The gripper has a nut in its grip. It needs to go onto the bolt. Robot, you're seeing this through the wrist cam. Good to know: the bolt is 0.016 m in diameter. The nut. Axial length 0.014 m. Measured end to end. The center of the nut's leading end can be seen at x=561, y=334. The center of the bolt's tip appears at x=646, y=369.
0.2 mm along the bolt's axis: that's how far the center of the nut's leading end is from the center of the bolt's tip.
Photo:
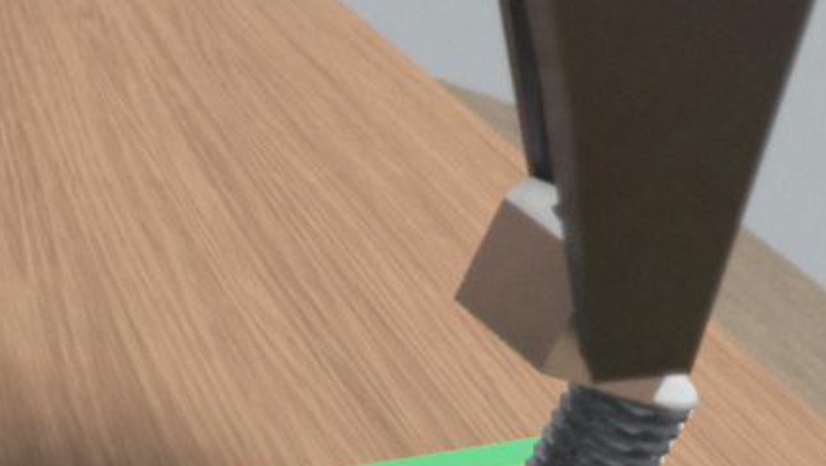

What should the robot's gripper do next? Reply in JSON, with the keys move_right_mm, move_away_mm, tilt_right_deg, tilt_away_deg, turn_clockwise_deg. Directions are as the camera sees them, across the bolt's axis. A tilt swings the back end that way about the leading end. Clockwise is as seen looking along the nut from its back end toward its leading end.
{"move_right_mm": 11.2, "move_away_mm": 4.5, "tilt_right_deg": 0, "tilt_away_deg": 0, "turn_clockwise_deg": 0}

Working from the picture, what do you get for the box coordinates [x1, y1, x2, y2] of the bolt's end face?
[594, 337, 696, 403]

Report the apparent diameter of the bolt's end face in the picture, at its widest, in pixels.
116

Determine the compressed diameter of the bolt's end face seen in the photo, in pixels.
37

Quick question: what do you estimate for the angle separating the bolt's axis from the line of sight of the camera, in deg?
71

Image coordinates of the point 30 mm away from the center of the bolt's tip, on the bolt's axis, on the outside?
x=767, y=161
